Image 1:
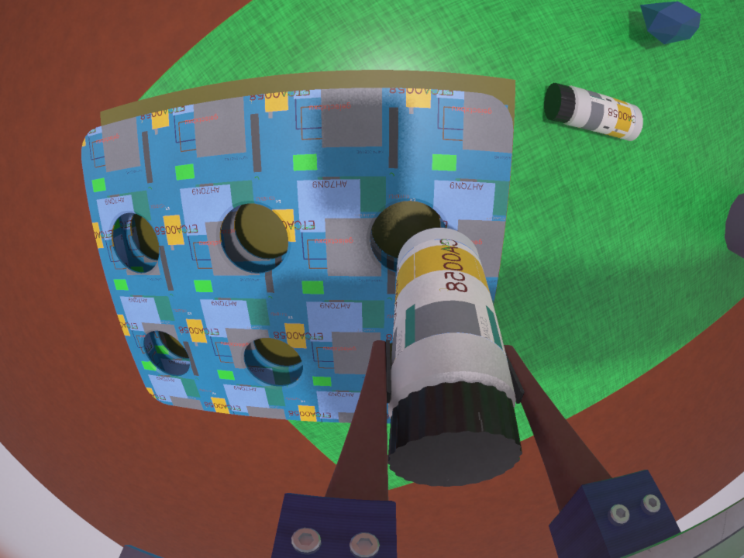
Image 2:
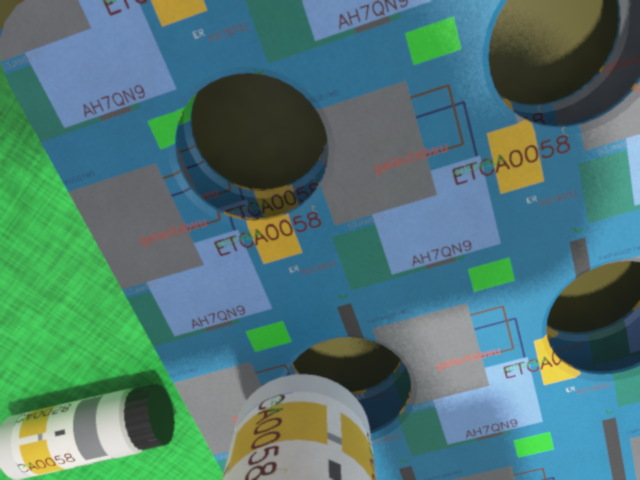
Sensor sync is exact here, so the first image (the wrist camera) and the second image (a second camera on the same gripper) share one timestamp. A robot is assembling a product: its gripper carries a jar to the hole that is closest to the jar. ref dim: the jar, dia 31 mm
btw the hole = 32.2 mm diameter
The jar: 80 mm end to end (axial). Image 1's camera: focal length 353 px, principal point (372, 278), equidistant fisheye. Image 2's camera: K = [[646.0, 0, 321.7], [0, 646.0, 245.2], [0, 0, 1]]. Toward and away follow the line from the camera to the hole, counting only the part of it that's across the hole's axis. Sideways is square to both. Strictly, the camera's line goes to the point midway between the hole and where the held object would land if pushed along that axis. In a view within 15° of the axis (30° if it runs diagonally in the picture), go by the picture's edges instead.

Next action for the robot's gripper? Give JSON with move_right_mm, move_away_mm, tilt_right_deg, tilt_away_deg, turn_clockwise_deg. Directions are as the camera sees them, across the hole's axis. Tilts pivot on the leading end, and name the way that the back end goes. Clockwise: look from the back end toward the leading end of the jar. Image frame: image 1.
{"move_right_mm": -8.3, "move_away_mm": -7.1, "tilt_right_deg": 7, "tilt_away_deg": -9, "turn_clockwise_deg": 0}
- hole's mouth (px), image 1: (409, 239)
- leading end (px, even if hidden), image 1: (438, 261)
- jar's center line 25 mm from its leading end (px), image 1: (443, 303)
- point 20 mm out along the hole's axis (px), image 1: (413, 257)
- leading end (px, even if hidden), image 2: (302, 431)
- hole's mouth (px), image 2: (347, 392)
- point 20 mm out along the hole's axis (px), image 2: (350, 450)
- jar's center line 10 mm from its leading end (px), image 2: (301, 455)
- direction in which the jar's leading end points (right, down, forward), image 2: [0.00, -0.26, 0.96]
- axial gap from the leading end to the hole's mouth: 14 mm
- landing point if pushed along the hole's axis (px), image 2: (304, 391)
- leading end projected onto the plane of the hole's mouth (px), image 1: (433, 248)
